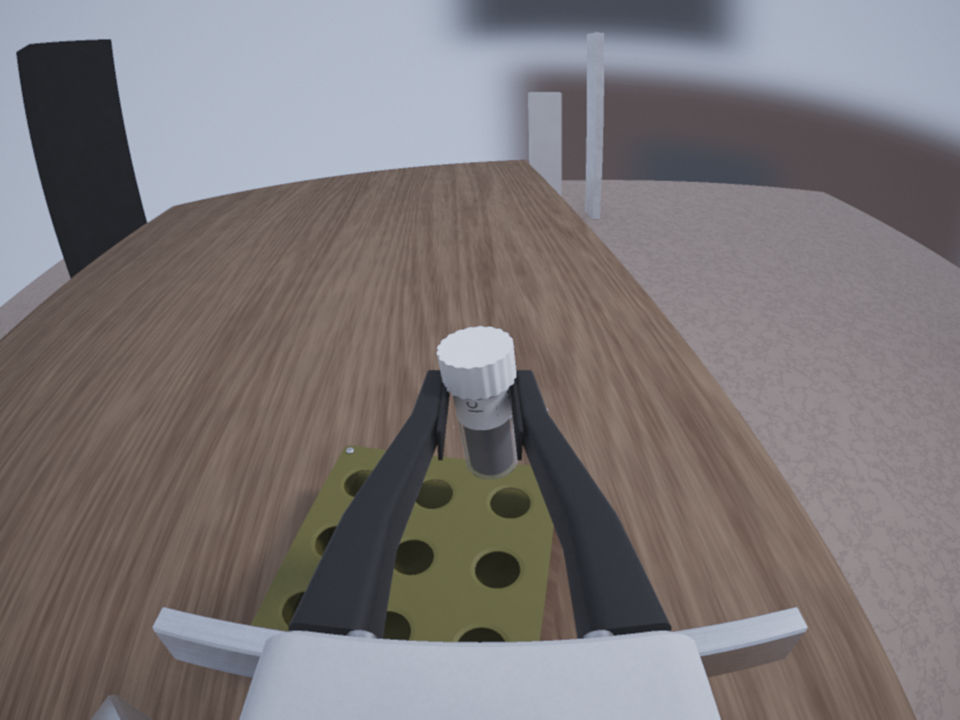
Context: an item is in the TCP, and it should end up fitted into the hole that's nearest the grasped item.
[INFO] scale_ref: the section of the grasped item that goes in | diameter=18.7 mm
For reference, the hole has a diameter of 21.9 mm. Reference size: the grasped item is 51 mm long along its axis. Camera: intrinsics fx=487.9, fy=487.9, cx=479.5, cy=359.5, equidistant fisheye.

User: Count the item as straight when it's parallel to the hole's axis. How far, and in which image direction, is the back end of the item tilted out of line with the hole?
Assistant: 4.4° to the left
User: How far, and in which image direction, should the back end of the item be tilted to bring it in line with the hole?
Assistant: 4.4° to the right
